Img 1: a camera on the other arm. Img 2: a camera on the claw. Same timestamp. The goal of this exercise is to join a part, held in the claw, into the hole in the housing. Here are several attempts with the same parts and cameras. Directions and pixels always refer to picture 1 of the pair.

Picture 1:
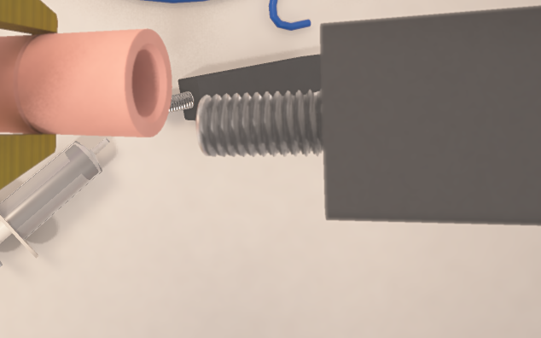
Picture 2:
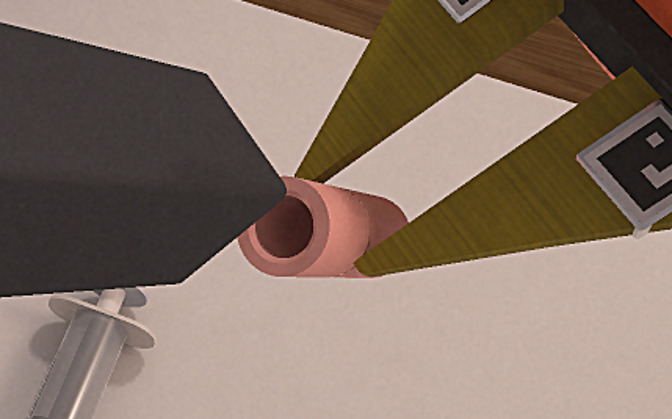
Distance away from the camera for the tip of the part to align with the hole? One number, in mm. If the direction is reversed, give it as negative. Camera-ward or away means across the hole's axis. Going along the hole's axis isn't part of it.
2.5
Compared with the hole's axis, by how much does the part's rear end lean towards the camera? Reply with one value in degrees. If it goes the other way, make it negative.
-1
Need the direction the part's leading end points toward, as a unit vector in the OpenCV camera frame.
[-0.94, 0.03, 0.35]

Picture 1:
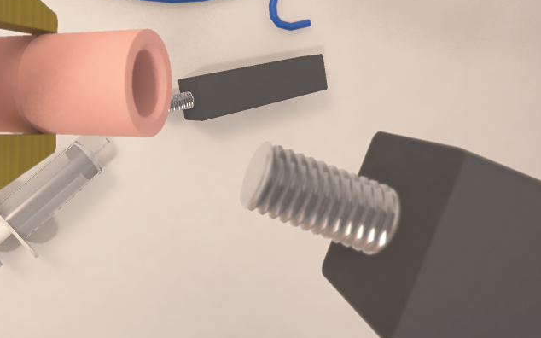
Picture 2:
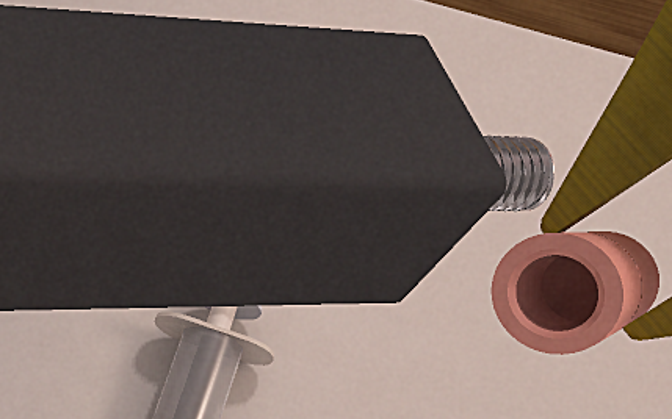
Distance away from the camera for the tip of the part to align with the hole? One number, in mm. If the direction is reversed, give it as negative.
10.7
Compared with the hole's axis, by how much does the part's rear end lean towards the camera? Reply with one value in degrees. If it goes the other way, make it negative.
-28
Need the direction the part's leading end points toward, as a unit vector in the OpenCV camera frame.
[-0.93, -0.35, -0.10]

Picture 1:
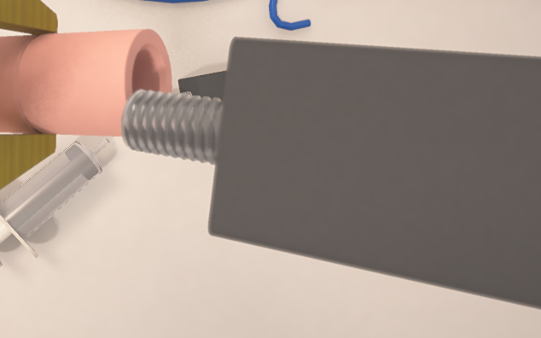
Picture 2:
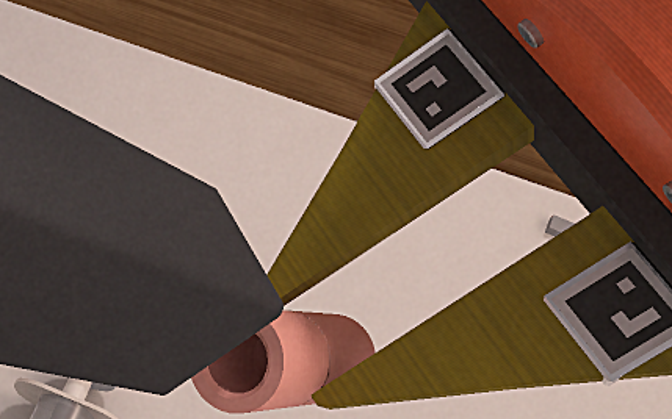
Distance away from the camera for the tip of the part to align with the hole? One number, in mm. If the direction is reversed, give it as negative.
6.5
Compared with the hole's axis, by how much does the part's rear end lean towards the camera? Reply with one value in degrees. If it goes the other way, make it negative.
4
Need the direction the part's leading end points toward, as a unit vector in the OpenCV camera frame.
[-0.89, -0.12, 0.44]

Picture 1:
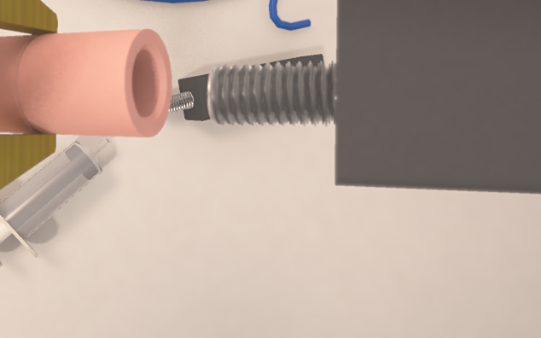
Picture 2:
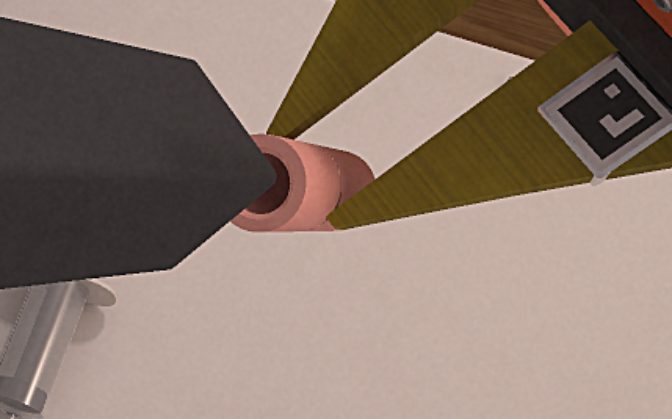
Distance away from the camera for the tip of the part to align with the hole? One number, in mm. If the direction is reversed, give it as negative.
1.2
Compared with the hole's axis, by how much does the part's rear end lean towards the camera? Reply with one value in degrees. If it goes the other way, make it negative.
-2
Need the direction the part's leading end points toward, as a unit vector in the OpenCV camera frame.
[-0.94, -0.01, 0.34]
